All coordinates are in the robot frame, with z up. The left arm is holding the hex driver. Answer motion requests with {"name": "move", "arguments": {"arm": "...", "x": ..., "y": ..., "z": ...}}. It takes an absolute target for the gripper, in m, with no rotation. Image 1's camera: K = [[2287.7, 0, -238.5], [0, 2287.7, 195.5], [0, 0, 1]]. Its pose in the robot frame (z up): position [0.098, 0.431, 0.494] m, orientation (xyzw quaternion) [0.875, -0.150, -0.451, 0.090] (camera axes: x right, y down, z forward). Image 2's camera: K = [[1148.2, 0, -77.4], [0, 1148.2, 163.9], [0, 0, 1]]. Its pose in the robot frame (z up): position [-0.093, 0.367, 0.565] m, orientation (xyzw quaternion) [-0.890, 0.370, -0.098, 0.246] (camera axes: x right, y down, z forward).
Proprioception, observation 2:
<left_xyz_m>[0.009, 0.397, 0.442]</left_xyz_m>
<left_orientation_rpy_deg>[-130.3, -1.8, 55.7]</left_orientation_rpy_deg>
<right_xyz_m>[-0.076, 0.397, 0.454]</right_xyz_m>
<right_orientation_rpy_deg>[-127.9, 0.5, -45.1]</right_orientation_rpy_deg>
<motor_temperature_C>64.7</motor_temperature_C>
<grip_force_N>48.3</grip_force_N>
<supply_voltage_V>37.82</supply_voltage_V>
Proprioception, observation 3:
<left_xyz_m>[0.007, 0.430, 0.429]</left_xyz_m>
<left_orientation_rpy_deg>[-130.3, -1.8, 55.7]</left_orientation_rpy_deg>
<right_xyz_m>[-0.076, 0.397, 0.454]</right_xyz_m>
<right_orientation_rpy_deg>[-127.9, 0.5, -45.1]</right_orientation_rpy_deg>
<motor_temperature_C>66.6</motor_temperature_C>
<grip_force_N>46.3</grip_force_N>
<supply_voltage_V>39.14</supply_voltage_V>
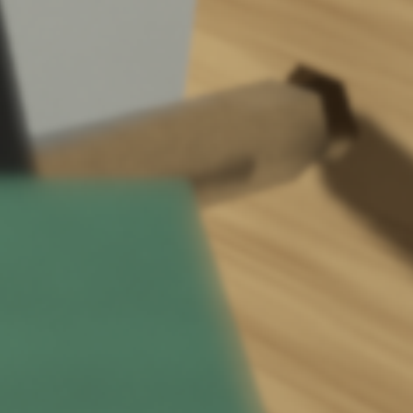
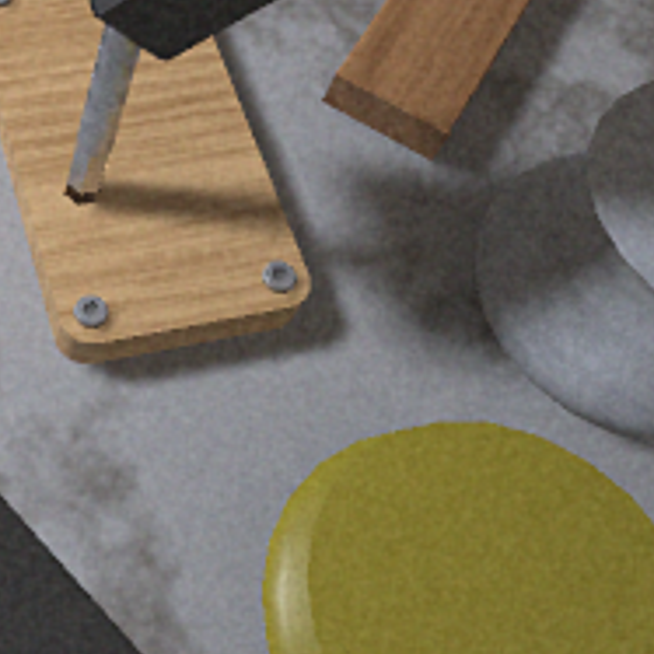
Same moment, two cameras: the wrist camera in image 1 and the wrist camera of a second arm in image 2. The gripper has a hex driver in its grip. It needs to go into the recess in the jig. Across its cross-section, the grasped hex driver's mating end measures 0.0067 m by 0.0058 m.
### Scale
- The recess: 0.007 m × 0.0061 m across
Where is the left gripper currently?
[0.007, 0.430, 0.429]

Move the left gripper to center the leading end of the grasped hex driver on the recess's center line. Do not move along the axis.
{"name": "move", "arguments": {"arm": "left", "x": 0.007, "y": 0.430, "z": 0.429}}

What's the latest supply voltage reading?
39.14 V

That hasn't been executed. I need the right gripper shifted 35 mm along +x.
{"name": "move", "arguments": {"arm": "right", "x": -0.041, "y": 0.397, "z": 0.454}}
